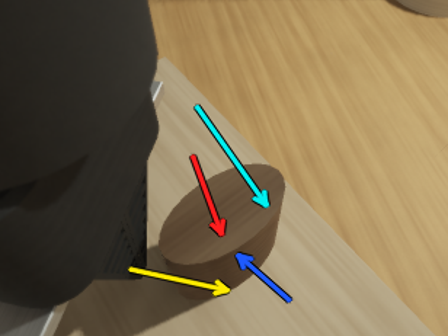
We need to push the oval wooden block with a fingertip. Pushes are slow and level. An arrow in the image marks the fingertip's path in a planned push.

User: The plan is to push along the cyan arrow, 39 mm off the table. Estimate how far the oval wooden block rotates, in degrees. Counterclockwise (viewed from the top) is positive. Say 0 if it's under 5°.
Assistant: -41
